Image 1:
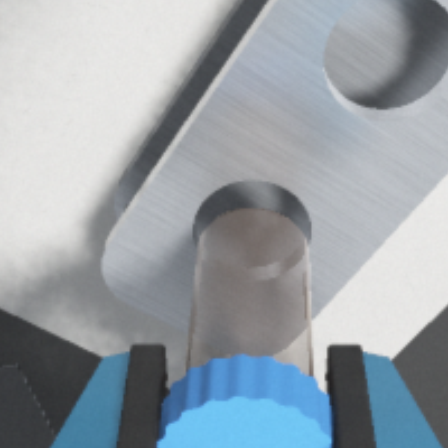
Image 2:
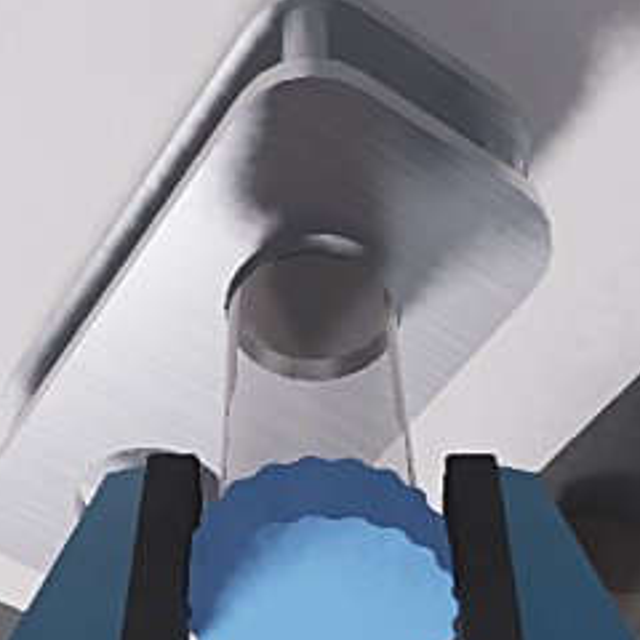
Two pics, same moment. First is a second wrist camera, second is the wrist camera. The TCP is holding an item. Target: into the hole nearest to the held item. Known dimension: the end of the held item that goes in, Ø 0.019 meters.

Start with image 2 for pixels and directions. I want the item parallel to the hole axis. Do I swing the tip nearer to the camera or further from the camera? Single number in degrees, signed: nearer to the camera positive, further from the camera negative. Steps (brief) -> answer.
Tip at (311, 319)
30 mm back along its center line: (318, 492)
If it were straight, that would be at (310, 499)
The difference has a component of 7.0 px nearer to the camera
At about 7.67 px/mm, that's 7.0 / 7.67 = 0.9 mm
Its rear end leans asin(0.9 / 30) = 2° that way, so its tip points further from the camera
So: +2

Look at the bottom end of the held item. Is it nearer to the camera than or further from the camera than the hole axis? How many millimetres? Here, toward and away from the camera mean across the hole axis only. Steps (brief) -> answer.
Image 2: tip at (311, 319), hole at (313, 310)
Image 1: tip at (253, 251), hole at (252, 232)
Let g be the gap along the axis, d the offset away from image 2's camera, and s the offset to the right in image 2
s ≈ -0.2 mm
In image 2 it looks 1.0 mm out along the axis: 0.57 g + 0.82 d = 1.0
In image 1 it looks 3.2 mm out along the axis: 0.55 g - 0.84 d - 0.02 s = 3.2
Solving: g = 3.7 mm, d = -1.4 mm
So: 1.4 mm nearer

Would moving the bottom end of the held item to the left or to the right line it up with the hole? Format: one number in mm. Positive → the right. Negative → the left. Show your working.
Tip at (311, 319), hole at (313, 310)
Gap along the axis ≈ 3.7 mm
Pushed straight in, it lands at (312, 300)
Its miss has a component of 1.5 px to the left
Scale that way ≈ 8.7 px/mm
Offset = 1.5 / 8.7 = 0.2 mm
So: +0.2

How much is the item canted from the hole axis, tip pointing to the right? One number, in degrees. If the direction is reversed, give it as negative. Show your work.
Tip at (311, 319)
30 mm back along its center line: (318, 492)
If it were straight, that would be at (310, 499)
The difference has a component of 8.1 px to the right
At about 10.37 px/mm, that's 8.1 / 10.37 = 0.8 mm
Its rear end leans asin(0.8 / 30) = 2° that way, so its tip points to the left
So: -2
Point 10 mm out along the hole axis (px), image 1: (252, 266)
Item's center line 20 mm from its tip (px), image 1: (250, 328)
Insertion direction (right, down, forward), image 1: [0.00, -0.65, 0.76]
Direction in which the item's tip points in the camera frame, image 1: [0.03, -0.68, 0.74]
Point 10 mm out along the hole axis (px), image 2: (313, 362)
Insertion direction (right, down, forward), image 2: [0.00, -0.66, 0.75]
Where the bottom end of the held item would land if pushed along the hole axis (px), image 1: (253, 239)
